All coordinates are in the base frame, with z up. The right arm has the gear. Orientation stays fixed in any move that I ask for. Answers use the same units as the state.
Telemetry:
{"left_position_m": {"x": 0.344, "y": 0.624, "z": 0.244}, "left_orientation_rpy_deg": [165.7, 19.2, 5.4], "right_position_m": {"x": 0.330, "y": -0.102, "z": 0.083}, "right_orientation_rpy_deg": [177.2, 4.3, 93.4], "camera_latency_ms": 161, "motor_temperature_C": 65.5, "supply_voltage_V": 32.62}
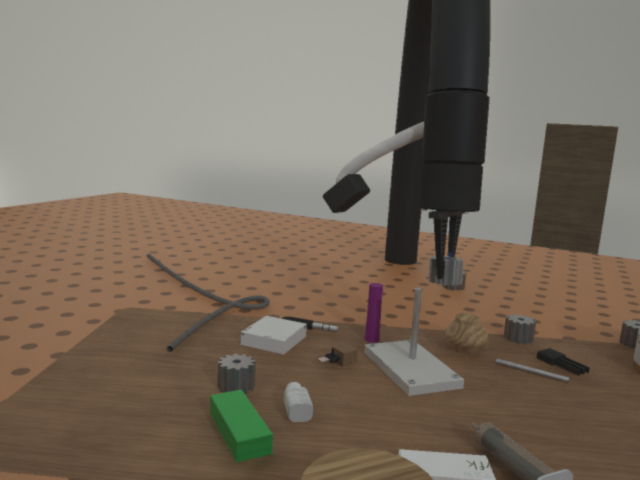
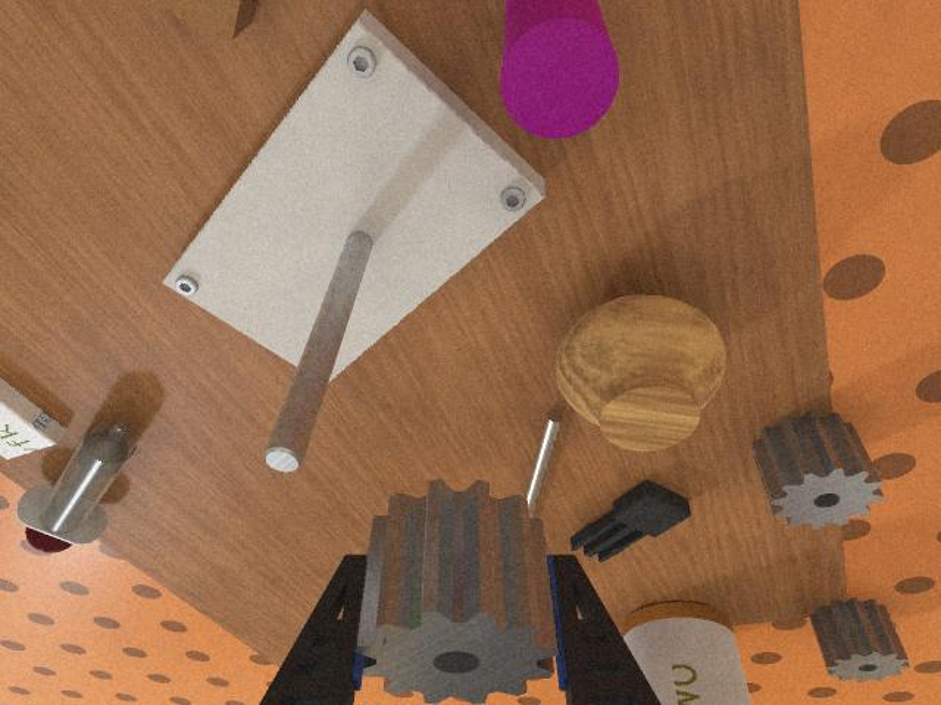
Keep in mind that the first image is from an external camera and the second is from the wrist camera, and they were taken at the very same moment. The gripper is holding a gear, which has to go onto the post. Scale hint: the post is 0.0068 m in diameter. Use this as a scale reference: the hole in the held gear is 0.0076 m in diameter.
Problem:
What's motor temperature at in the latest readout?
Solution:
65.5 C
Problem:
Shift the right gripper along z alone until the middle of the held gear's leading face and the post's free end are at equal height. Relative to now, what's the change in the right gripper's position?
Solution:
{"x": 0.000, "y": 0.000, "z": -0.002}
